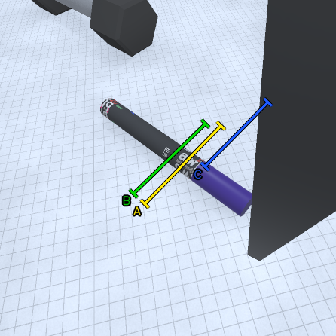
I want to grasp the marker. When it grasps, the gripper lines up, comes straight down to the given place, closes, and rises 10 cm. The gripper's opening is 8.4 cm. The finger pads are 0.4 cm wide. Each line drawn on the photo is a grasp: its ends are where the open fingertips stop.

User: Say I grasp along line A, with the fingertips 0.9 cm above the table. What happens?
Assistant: It's held firmly, and lifts cleanly.
